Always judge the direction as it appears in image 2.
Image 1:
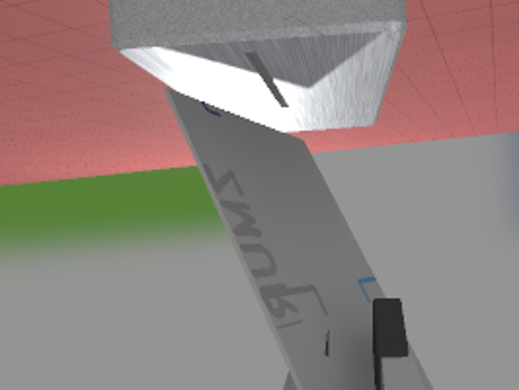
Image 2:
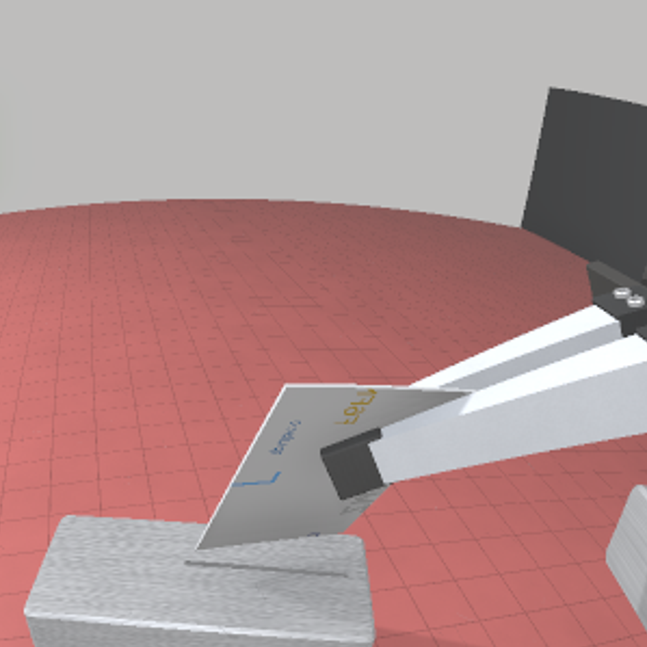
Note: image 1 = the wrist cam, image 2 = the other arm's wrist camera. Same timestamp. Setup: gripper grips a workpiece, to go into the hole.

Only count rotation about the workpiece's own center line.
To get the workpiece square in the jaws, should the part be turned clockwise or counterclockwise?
Clockwise
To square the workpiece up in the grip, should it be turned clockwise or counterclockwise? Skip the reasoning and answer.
Clockwise
